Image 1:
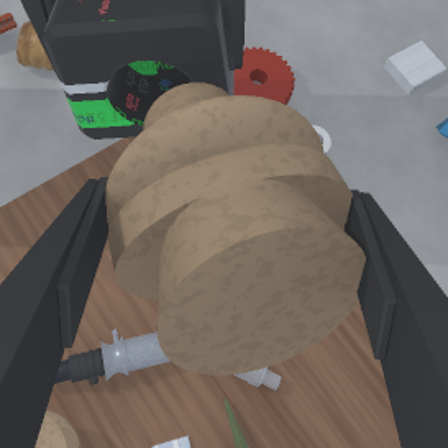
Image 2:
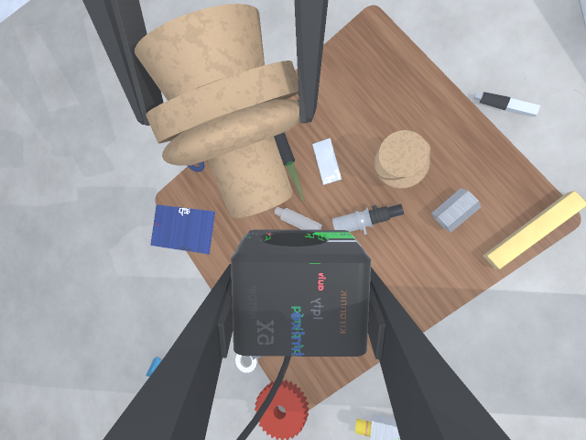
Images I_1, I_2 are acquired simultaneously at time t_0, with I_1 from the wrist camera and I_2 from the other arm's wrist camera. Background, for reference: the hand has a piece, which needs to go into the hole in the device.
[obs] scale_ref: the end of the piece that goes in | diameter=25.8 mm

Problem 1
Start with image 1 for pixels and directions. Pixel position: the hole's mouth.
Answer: (152, 97)
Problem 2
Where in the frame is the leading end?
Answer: (190, 120)
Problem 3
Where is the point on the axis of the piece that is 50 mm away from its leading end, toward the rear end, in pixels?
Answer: (247, 259)
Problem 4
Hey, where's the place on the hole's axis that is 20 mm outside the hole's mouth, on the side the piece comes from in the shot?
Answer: (143, 148)
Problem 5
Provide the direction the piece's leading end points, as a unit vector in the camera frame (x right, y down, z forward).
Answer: [-0.31, -0.59, 0.75]
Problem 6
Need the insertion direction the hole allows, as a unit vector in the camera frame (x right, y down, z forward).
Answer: [0.01, -0.71, 0.71]
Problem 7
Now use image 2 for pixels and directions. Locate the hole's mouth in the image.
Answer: (294, 237)
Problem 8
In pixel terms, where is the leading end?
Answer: (262, 205)
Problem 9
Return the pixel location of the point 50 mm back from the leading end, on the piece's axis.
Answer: (212, 72)
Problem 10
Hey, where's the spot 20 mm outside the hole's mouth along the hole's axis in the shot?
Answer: (294, 187)
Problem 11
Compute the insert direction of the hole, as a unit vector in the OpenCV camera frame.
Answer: [0.00, 0.98, 0.18]
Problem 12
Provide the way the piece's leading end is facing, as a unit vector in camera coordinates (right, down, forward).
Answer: [0.33, 0.91, 0.25]
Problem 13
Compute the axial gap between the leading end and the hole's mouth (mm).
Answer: 13.4 mm
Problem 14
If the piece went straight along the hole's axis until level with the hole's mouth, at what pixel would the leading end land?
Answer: (262, 239)
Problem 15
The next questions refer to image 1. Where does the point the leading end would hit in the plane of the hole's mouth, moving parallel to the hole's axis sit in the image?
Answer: (193, 87)
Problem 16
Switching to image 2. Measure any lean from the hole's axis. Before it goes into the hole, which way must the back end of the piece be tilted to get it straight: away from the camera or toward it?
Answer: The back end must be tilted 4° away from the camera.
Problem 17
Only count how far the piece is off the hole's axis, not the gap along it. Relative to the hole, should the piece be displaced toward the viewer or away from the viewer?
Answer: Away from the viewer
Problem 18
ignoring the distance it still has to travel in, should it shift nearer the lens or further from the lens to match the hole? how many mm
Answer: further from the lens, 2.4 mm
